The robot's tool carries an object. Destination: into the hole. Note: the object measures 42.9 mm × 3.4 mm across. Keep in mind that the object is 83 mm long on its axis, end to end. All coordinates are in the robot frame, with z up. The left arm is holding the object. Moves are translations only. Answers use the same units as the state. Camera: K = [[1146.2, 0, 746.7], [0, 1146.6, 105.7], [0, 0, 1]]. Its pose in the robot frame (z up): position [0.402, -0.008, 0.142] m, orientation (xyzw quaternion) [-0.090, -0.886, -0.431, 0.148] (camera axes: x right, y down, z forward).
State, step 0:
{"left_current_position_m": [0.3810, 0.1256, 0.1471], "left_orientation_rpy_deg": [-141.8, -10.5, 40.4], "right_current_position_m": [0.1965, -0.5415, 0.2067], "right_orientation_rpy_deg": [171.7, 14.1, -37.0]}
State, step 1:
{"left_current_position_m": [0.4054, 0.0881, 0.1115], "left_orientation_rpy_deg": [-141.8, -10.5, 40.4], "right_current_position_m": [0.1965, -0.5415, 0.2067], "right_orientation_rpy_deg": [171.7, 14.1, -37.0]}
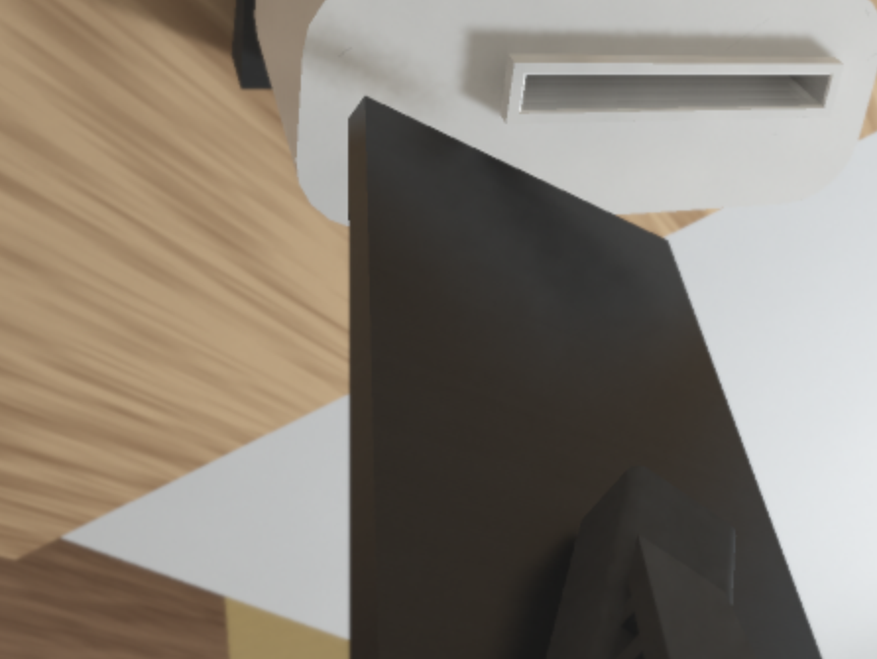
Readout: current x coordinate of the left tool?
0.4054 m
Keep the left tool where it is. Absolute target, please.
[0.4054, 0.0881, 0.1115]
